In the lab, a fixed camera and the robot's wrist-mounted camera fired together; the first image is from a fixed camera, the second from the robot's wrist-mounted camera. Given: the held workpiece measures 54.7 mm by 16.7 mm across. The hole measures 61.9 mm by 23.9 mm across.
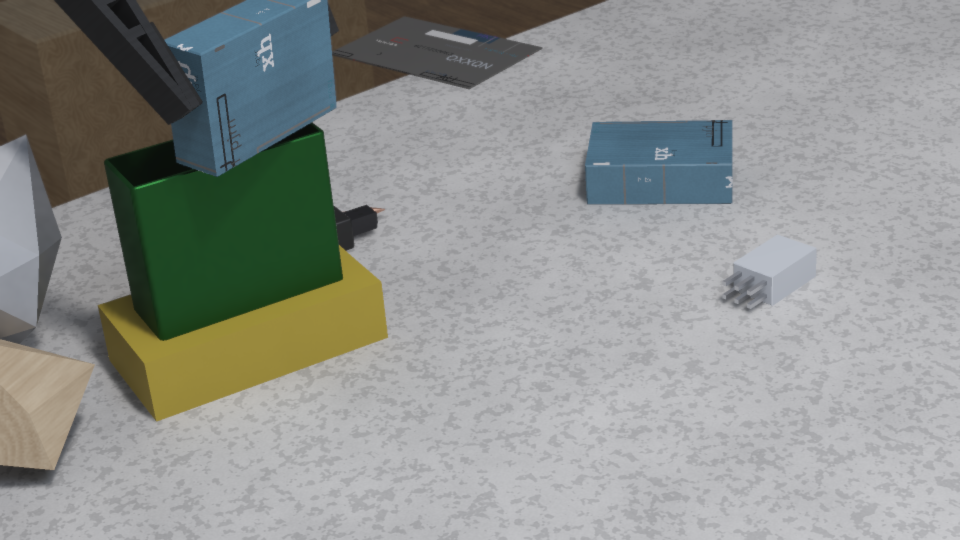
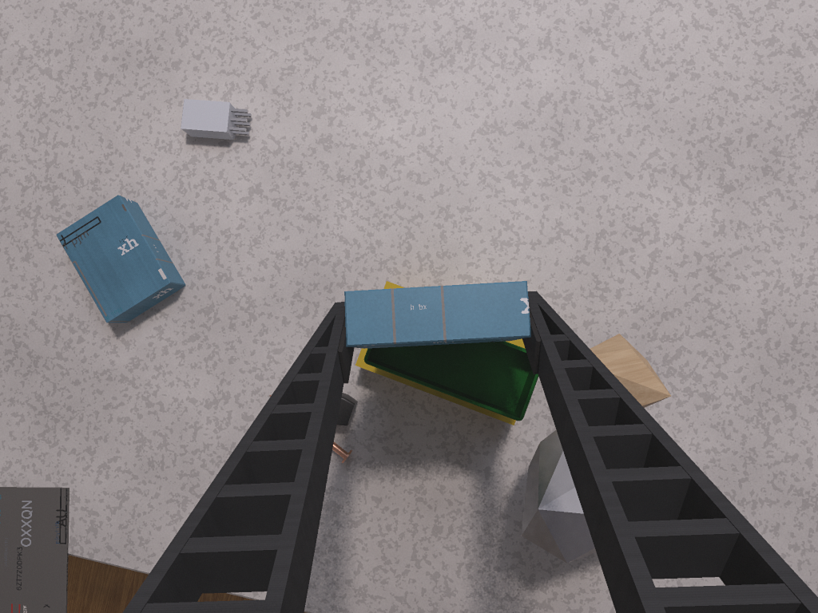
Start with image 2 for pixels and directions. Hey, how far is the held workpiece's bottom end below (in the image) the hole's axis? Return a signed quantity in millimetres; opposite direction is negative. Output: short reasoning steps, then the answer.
Leading end at [435, 322], hole at [453, 359]
Gap along the axis ≈ 3.9 mm
Pushed straight in, it lands at [435, 322]
Its miss has a component of 36.7 px up in the image
Scale that way ≈ 2.62 px/mm
Offset = 36.7 / 2.62 = 14.0 mm
=> -14.0

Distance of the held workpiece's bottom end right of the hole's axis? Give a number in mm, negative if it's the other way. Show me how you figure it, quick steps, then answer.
Leading end at [435, 322], hole at [453, 359]
Gap along the axis ≈ 3.9 mm
Pushed straight in, it lands at [435, 322]
Its miss has a component of 17.6 px left
Scale that way ≈ 2.62 px/mm
Offset = 17.6 / 2.62 = 6.7 mm
=> -6.7

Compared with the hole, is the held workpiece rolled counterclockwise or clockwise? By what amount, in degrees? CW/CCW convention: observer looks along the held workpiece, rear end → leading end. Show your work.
Across its leading end, its midline runs from [364, 326] to [507, 318]
Matched to the hole, that would run from [369, 298] to [503, 347]
So it's rolled about 23° counterclockwise
=> Counterclockwise, 23°

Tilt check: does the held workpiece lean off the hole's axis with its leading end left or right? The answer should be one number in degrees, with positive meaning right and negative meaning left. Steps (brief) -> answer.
Leading end at [435, 322]
30 mm back along its center line: [436, 316]
If it were straight, that would be at [435, 321]
The difference has a component of 0.5 px right
At about 3.17 px/mm, that's 0.5 / 3.17 = 0.2 mm
Its rear end leans asin(0.2 / 30) = 0° that way
=> 0

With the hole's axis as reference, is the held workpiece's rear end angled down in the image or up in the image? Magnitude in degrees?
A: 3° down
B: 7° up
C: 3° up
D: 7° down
C

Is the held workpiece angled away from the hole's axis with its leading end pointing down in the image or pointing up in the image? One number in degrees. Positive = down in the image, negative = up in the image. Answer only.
3
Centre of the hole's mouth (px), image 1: [214, 145]
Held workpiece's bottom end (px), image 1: [259, 135]
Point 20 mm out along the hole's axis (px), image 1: [204, 86]
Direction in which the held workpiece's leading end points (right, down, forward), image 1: [0.03, 0.85, 0.52]
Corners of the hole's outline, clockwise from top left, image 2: [388, 302], [541, 358], [519, 418], [367, 360]
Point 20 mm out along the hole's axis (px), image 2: [455, 363]
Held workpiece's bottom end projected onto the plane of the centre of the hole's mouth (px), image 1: [260, 147]
